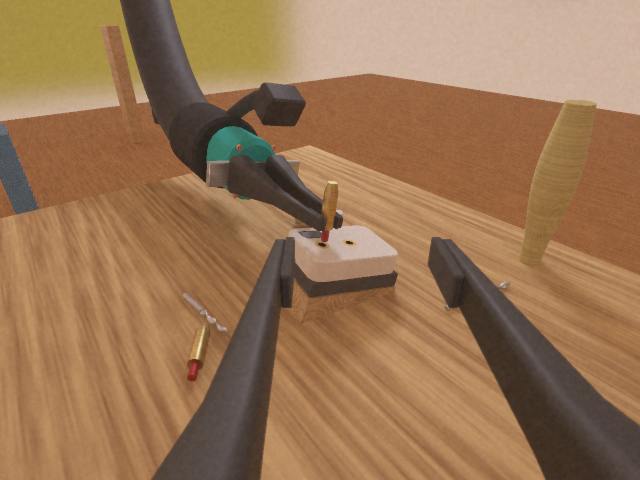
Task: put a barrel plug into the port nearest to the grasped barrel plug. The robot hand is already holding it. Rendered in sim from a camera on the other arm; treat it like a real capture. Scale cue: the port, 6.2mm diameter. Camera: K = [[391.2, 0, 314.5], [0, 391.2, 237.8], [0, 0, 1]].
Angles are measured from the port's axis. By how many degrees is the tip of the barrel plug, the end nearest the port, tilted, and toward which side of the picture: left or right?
2.8° to the right
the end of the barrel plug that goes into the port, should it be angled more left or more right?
left
